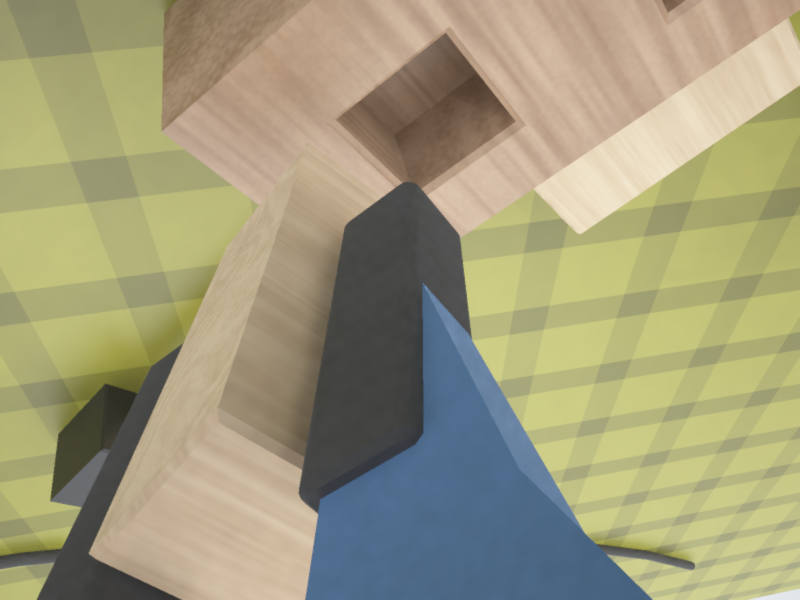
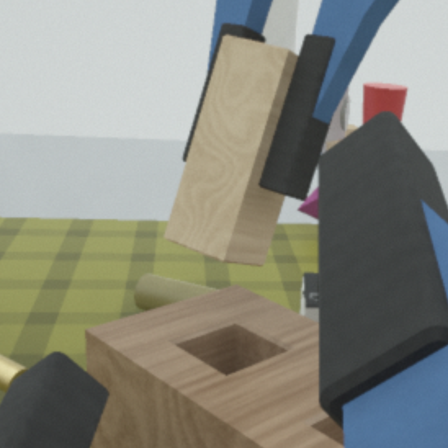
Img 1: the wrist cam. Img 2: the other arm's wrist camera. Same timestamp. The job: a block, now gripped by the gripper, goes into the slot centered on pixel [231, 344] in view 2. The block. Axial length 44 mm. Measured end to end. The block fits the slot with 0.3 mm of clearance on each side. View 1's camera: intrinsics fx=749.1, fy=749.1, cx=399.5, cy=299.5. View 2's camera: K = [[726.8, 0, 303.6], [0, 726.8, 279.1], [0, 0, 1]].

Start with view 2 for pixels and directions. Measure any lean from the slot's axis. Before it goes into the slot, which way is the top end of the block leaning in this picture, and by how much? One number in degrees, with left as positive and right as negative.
-15°
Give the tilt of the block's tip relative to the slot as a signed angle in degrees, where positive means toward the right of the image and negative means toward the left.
-15°
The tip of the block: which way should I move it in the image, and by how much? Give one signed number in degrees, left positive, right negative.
-15°
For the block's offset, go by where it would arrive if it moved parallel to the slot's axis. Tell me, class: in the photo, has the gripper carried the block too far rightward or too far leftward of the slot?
It has carried it too far leftward.
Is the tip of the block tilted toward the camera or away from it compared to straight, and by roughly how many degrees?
Toward the camera, 13°
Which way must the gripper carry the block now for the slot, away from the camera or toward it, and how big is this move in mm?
Toward the camera, 15.1 mm.
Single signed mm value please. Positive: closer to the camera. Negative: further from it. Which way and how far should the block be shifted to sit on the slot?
15.1
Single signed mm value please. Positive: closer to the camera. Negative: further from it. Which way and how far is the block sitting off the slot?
-15.1
